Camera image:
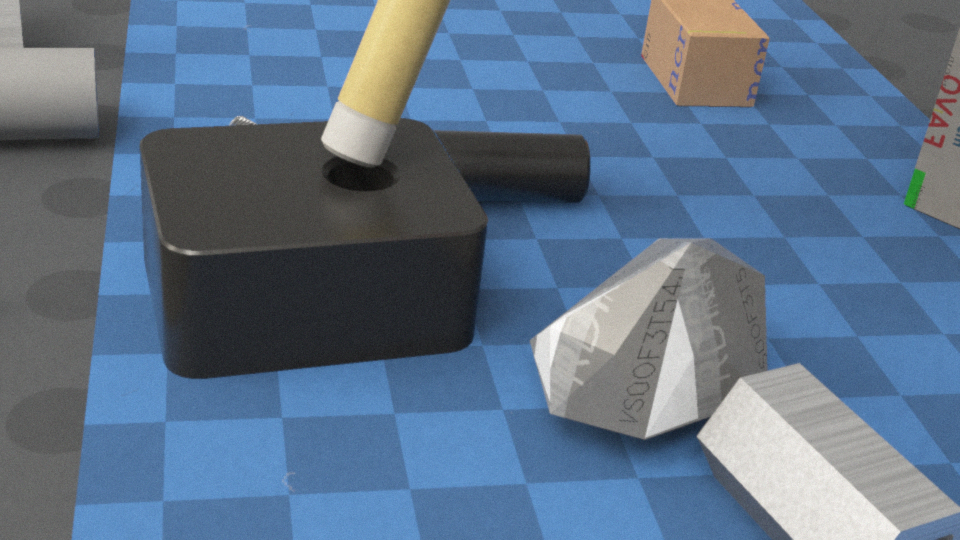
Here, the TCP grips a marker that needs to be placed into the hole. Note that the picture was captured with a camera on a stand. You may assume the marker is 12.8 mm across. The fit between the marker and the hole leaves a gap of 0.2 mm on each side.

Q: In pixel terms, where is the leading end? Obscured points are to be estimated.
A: (349, 155)
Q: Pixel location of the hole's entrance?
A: (361, 172)
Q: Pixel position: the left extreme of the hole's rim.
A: (327, 170)
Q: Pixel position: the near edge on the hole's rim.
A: (360, 188)
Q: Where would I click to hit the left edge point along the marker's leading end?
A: (324, 145)
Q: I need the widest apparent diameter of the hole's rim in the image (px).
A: 66
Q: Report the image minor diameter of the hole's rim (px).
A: 31
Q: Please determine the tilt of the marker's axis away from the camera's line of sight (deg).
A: 79.3
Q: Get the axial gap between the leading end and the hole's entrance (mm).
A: 2
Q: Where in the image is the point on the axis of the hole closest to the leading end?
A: (361, 161)
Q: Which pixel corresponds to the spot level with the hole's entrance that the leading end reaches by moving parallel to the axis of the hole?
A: (348, 166)
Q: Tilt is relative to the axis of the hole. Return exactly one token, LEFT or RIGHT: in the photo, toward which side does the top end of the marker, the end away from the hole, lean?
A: RIGHT
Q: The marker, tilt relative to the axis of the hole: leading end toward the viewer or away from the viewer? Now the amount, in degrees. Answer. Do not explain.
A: 16.1° toward
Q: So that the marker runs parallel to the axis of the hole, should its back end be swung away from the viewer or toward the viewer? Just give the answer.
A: Toward
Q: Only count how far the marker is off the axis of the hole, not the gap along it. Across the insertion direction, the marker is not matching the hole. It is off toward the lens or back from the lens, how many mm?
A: Back from the lens, 2 mm.
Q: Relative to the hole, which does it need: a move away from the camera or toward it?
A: toward
